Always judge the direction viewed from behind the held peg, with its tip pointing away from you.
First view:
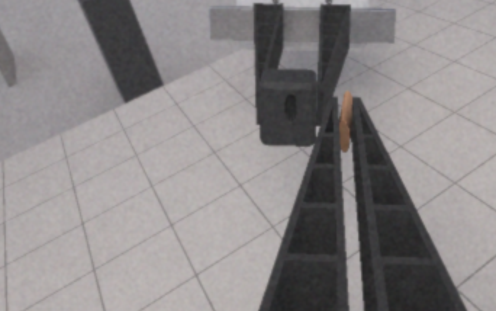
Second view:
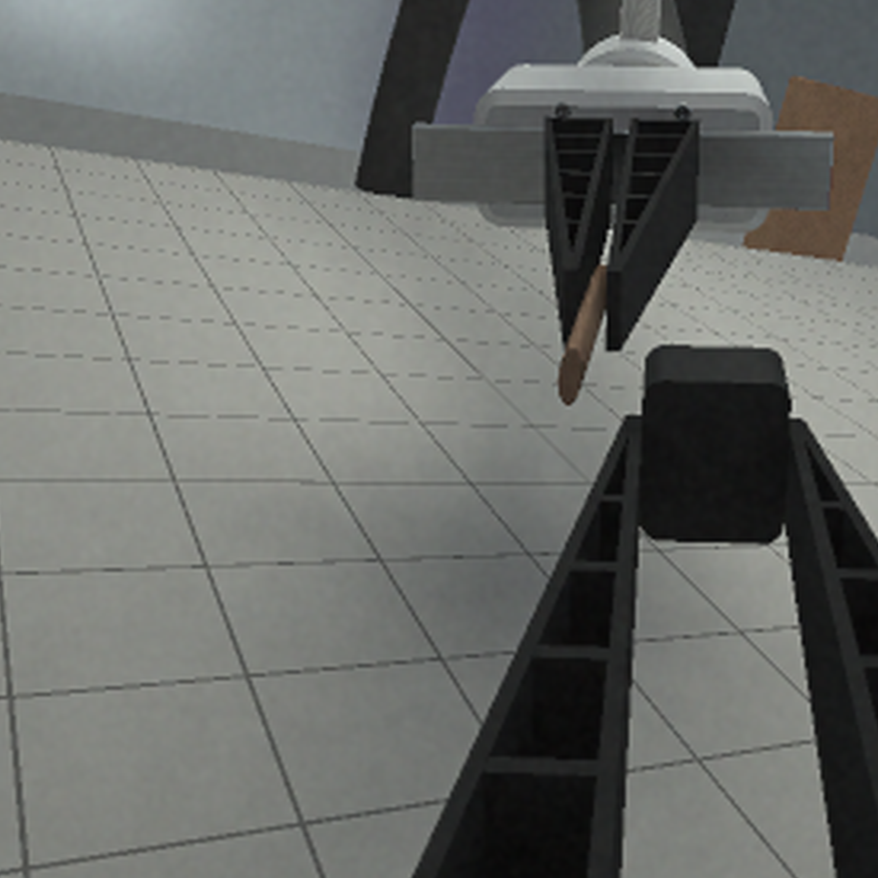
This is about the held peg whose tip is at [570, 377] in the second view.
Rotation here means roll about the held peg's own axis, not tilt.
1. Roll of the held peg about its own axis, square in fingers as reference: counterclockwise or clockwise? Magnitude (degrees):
Counterclockwise, 6°
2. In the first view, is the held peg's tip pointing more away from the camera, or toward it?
Away
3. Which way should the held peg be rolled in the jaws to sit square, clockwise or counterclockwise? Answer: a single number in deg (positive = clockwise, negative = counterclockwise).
6
